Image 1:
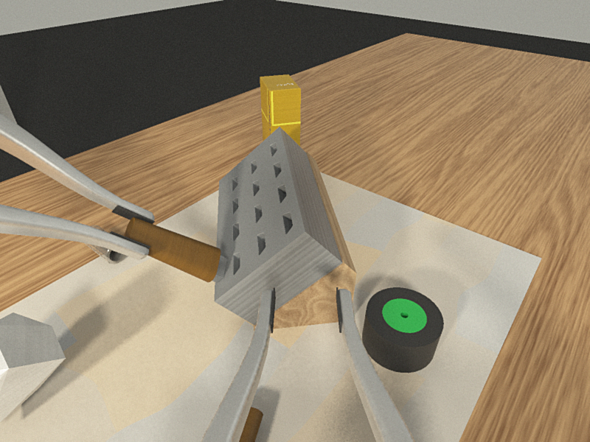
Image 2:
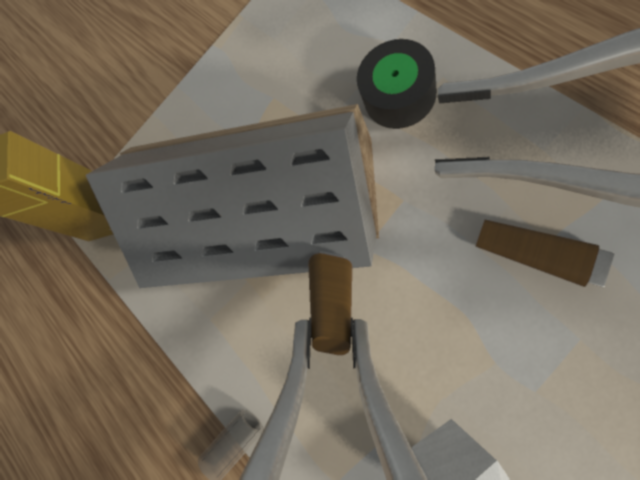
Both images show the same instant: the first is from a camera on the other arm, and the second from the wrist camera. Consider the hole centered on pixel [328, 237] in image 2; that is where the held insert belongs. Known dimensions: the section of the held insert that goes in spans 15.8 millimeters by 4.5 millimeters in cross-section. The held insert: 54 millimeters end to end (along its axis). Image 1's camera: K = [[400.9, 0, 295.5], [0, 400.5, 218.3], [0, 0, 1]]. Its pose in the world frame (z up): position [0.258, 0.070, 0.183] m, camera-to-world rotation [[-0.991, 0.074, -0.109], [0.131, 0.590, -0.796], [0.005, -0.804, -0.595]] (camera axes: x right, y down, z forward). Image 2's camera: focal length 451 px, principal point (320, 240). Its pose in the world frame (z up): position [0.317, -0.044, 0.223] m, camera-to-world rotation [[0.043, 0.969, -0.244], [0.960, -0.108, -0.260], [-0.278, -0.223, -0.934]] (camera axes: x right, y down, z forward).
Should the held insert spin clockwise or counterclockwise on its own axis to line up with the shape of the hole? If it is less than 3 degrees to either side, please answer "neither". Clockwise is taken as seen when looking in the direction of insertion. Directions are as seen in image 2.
Counterclockwise
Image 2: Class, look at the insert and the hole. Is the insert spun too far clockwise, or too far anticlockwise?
clockwise
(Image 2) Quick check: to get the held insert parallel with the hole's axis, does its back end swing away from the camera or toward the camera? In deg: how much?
Toward, 1 degree
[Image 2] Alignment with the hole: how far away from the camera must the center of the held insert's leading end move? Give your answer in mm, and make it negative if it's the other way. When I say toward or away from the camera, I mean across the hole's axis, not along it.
-8.2
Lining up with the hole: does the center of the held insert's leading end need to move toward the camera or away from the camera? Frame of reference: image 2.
Toward
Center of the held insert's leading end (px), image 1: (222, 268)
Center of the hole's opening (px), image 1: (236, 262)
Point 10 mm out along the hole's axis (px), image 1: (222, 252)
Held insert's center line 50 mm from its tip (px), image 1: (136, 234)
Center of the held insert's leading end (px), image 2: (330, 256)
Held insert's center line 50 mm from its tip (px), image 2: (331, 337)
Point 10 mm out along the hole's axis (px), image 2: (324, 248)
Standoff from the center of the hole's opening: 1.5 mm
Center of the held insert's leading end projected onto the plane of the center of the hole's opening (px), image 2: (330, 255)
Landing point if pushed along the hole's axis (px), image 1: (224, 270)
